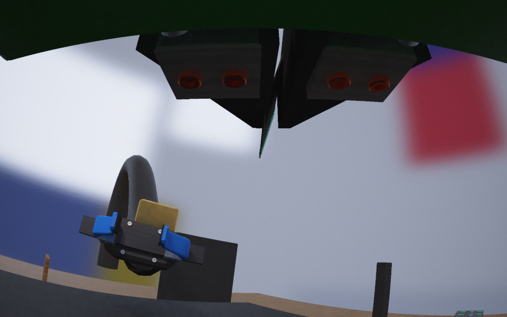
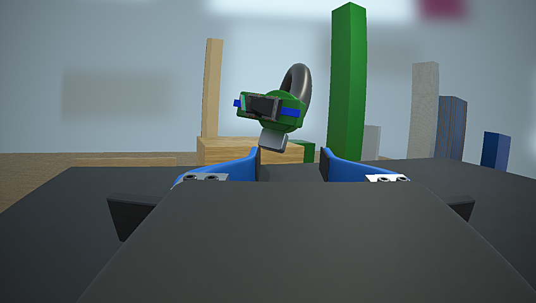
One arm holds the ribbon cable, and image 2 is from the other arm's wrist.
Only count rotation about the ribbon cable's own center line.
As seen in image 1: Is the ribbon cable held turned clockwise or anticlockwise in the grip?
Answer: Clockwise
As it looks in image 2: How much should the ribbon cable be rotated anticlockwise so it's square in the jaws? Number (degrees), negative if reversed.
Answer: -17.7
